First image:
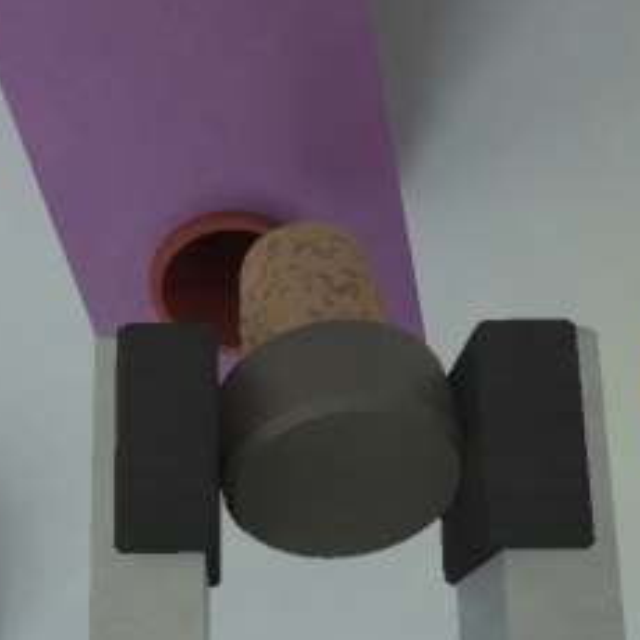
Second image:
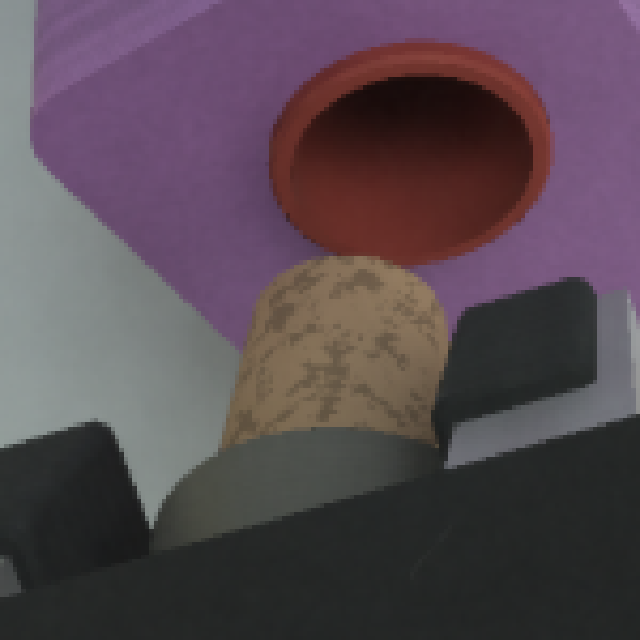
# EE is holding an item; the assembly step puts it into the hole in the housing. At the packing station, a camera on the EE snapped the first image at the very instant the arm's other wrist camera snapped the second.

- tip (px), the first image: [303, 271]
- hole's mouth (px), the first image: [233, 290]
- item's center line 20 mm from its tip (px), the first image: [331, 406]
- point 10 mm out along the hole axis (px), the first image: [233, 344]
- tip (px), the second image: [349, 328]
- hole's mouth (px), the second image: [413, 169]
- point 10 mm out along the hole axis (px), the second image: [429, 275]
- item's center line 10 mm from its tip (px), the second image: [344, 435]
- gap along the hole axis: 6.0 mm
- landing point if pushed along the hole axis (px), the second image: [342, 265]
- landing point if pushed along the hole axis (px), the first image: [300, 239]

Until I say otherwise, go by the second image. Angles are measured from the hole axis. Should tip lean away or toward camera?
toward

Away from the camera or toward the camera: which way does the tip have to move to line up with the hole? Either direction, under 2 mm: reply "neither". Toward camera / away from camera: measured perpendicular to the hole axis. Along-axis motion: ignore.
toward

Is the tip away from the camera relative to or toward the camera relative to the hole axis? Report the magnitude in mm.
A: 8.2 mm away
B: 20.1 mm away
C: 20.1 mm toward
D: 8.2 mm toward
A

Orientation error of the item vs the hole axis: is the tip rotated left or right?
right

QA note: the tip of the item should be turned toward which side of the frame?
Left

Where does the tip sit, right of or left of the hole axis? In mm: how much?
5.6 mm left

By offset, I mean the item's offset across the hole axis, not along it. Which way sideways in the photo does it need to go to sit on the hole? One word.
right

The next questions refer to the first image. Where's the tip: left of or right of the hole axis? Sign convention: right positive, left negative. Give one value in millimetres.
7.7
